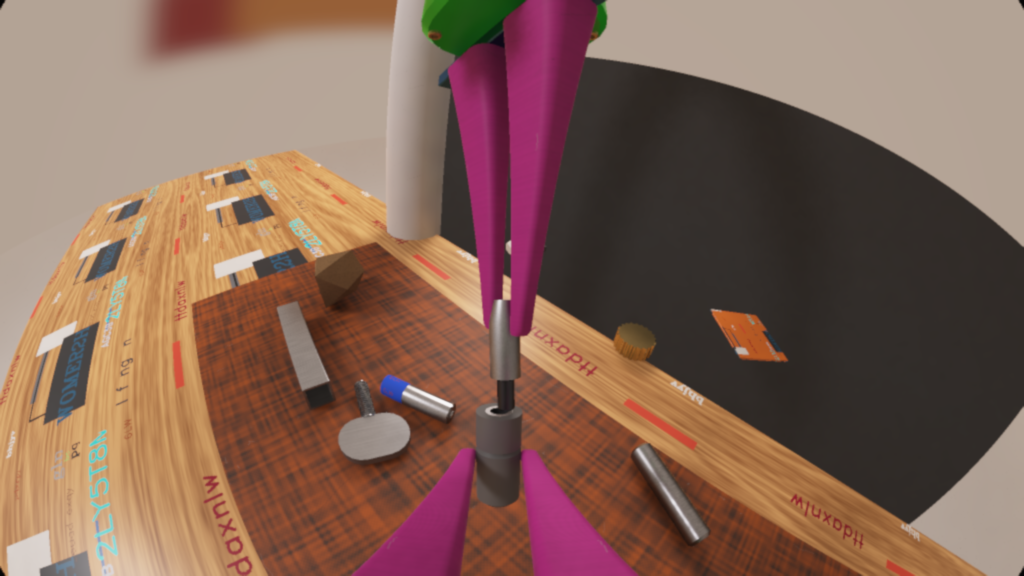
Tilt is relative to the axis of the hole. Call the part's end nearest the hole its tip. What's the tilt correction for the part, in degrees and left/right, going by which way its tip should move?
2.3° left

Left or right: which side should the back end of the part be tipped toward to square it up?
Right

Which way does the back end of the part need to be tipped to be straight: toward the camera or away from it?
The back end needs to be tipped toward the camera.

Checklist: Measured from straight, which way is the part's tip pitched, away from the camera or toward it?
The tip is pitched 3.4° toward the camera.

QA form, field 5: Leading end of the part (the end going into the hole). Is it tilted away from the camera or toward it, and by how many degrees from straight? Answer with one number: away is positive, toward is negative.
-3.4°

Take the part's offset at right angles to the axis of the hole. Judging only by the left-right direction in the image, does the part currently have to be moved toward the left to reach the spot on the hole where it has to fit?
Yes

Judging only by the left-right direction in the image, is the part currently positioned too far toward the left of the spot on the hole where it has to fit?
No

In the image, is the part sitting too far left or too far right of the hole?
Right
